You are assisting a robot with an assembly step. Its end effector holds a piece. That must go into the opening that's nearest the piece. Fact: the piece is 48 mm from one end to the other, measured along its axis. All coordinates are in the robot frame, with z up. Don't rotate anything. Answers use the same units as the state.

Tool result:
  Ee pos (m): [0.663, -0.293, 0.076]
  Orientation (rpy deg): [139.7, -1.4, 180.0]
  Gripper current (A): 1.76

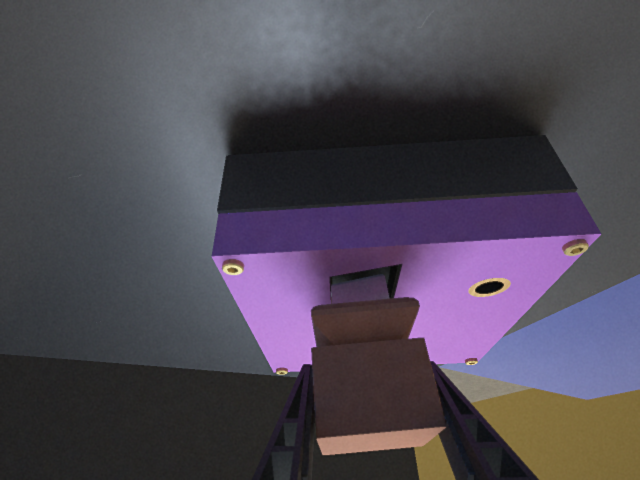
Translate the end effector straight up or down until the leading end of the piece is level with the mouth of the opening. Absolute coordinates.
[0.663, -0.293, 0.074]
